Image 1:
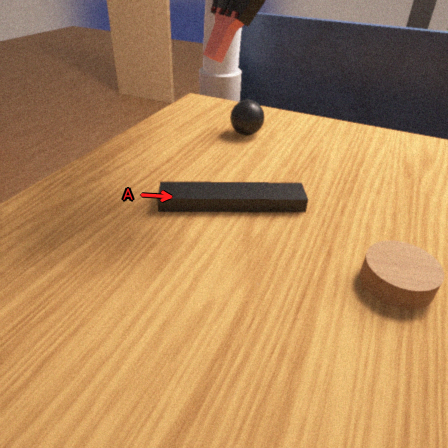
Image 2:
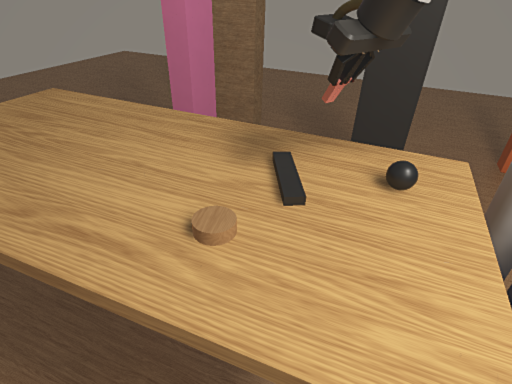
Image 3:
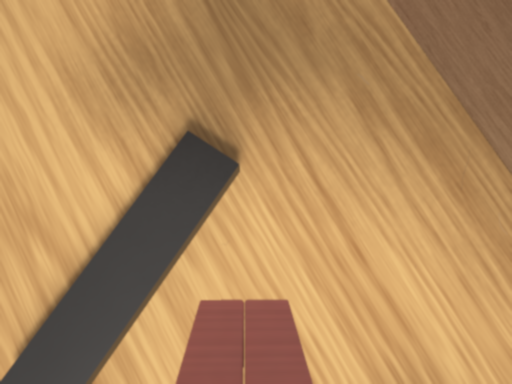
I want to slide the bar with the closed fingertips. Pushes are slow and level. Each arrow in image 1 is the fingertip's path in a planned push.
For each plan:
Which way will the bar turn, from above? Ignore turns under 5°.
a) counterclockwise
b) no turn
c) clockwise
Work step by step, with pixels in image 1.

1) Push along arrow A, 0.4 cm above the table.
Center of mass: [232, 196]
Path: [142, 194] to [170, 196]
Looking along the push, its line passes 0.1 cm right of the center of mass.
That leaves almost no lever to turn it.
Answer: b
